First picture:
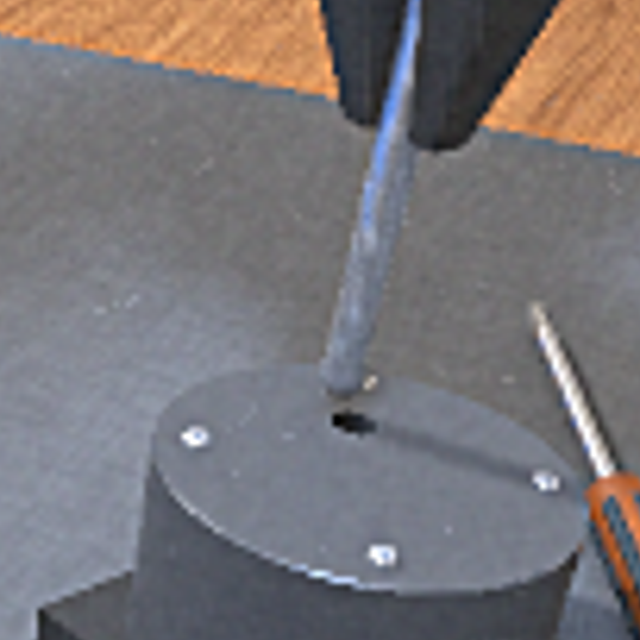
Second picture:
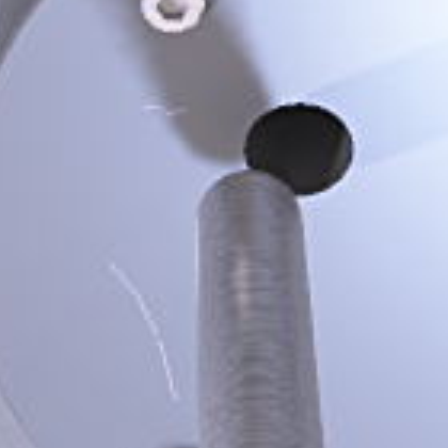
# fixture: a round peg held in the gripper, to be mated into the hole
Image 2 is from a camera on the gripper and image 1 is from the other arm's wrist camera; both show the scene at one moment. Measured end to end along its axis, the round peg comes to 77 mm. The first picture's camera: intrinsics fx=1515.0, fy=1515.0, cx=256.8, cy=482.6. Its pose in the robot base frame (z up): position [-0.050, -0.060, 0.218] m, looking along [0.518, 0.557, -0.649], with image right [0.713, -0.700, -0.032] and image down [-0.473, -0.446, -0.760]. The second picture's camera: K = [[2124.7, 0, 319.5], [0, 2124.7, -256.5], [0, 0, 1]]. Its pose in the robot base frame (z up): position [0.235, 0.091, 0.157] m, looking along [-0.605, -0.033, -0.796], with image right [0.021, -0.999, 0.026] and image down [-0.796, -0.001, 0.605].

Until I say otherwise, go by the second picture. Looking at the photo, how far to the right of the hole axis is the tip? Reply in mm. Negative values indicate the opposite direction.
-4
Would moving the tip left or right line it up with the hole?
Right
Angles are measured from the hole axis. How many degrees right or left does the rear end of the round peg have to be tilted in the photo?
2° left.
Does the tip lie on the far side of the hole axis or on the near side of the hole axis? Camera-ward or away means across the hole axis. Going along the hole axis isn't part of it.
Far side
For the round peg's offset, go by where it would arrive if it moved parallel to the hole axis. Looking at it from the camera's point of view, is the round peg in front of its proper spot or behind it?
behind
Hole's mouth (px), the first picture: [353, 423]
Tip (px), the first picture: [338, 394]
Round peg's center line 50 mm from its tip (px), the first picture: [401, 132]
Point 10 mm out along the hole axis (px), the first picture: [364, 374]
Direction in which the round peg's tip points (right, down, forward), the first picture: [-0.18, 0.84, 0.50]
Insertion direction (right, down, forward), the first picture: [-0.15, 0.86, 0.49]
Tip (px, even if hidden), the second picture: [247, 194]
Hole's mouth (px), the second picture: [298, 150]
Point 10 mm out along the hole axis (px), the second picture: [301, 226]
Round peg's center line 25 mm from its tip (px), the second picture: [259, 414]
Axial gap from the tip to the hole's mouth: 4 mm
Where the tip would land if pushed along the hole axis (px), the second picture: [247, 162]
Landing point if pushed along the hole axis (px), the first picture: [334, 415]
